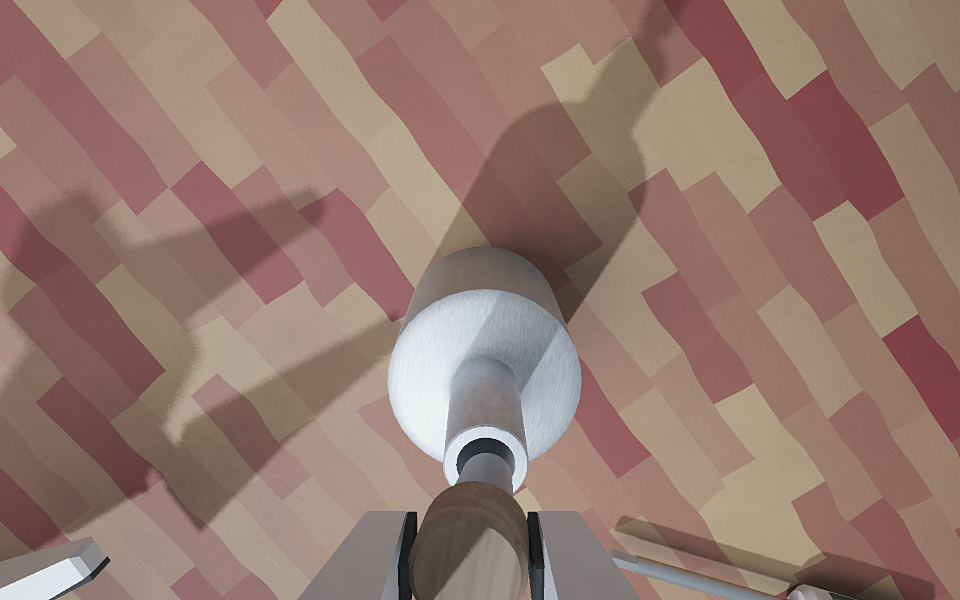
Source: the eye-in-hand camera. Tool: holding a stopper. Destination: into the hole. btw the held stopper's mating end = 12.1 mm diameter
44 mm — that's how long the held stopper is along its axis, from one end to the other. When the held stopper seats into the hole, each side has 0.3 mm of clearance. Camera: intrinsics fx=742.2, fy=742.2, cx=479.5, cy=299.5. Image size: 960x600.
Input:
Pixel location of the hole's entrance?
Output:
(485, 464)
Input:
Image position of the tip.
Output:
(486, 478)
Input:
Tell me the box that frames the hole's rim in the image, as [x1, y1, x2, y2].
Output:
[456, 437, 515, 491]
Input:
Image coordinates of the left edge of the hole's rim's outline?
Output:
(456, 465)
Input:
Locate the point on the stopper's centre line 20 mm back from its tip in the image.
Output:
(479, 514)
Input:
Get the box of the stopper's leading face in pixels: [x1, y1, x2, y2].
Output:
[461, 453, 512, 503]
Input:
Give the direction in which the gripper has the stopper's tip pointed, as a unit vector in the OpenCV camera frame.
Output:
[0.07, -0.07, 1.00]
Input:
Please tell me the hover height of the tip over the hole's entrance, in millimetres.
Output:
11.3
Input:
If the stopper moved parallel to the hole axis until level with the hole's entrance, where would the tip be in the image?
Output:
(486, 452)
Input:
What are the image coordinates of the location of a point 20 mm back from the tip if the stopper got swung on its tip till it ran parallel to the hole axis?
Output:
(487, 534)
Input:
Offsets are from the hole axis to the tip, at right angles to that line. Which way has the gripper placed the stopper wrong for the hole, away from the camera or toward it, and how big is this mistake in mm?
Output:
Toward the camera, 2.9 mm.
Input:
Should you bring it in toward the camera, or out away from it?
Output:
Out away from it
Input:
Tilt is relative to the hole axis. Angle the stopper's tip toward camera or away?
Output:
toward
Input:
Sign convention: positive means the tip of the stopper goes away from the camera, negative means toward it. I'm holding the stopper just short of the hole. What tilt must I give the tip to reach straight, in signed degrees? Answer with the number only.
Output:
-11
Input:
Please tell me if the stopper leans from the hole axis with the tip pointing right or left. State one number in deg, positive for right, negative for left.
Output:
4
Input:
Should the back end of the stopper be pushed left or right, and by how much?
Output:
Right, 4°
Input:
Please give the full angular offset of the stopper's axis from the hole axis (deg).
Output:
11
